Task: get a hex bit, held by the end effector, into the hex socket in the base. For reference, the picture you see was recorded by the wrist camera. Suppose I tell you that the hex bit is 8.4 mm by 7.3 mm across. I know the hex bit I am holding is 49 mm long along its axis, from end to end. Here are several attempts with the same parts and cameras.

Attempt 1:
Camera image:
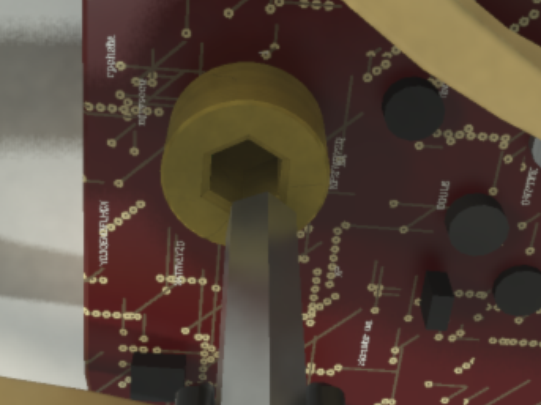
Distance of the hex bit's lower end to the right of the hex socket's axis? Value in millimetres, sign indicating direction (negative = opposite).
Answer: 1.8
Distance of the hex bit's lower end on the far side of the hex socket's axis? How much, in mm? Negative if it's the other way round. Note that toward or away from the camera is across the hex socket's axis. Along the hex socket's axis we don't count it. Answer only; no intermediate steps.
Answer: 5.3
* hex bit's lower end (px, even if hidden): x=260, y=220
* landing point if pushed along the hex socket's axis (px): x=260, y=219

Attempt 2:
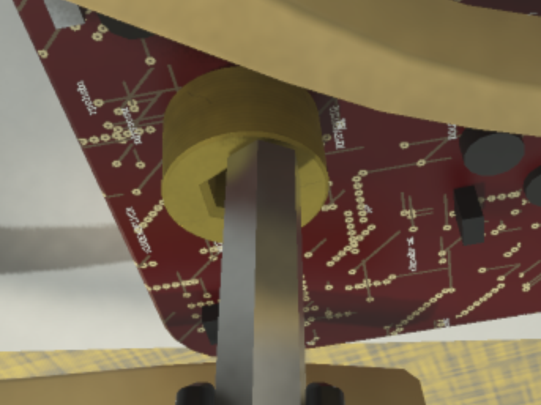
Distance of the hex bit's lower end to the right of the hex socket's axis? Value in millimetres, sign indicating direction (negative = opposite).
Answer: 2.3
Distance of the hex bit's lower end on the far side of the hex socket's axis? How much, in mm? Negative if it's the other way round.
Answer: -5.1
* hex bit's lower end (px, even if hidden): x=264, y=164
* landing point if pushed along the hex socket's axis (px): x=263, y=161

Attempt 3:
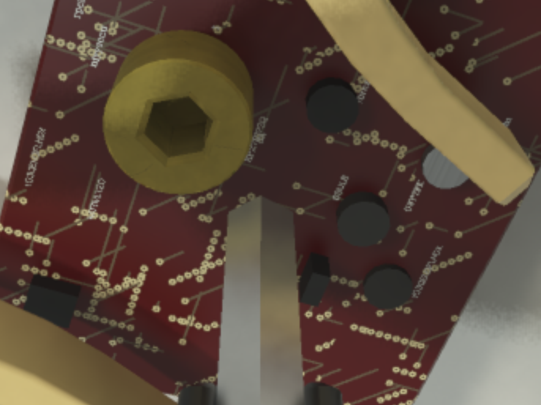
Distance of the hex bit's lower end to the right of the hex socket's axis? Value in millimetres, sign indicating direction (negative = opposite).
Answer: 11.0
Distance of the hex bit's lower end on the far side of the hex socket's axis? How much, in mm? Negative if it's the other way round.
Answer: 4.1
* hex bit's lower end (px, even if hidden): x=260, y=225
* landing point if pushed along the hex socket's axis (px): x=260, y=166

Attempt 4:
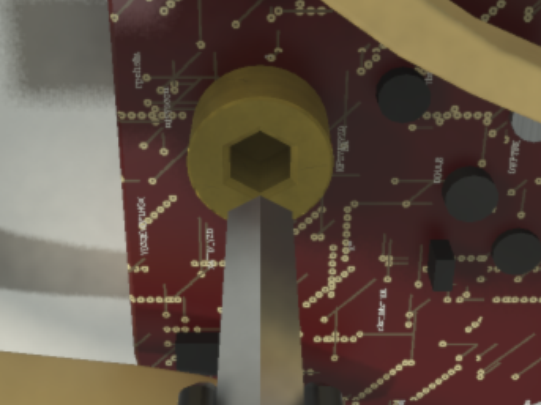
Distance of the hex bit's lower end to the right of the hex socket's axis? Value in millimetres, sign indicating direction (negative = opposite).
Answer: 0.0
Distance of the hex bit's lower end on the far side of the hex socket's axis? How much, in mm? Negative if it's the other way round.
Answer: 0.0
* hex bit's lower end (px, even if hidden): x=260, y=225
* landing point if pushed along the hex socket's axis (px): x=260, y=165

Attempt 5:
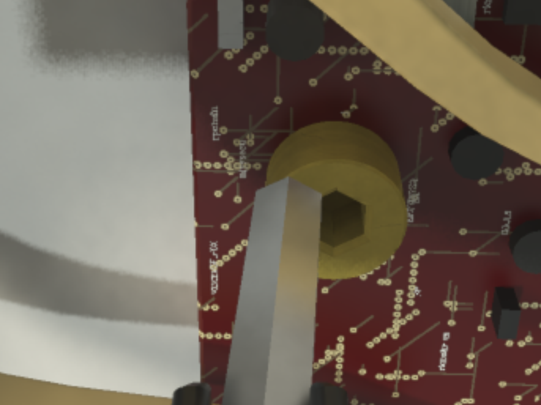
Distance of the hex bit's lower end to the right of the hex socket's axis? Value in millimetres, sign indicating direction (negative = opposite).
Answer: -5.6
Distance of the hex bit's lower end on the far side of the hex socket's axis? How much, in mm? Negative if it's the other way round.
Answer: -11.9
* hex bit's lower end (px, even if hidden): x=288, y=205
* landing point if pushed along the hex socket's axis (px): x=289, y=145

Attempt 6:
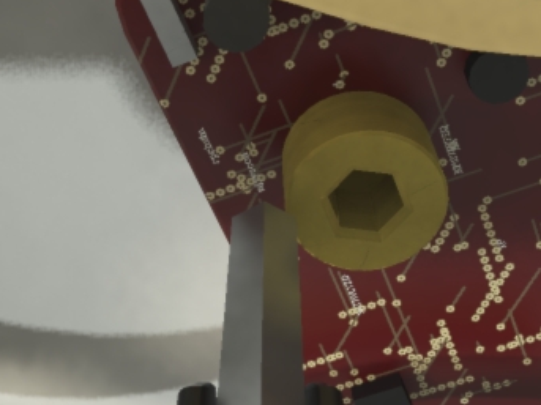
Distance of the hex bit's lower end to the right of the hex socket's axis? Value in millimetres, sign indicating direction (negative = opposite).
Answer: -12.1
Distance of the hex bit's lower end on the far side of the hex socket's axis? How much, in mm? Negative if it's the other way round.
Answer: 0.7
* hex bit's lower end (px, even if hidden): x=264, y=231
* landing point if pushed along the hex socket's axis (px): x=264, y=222
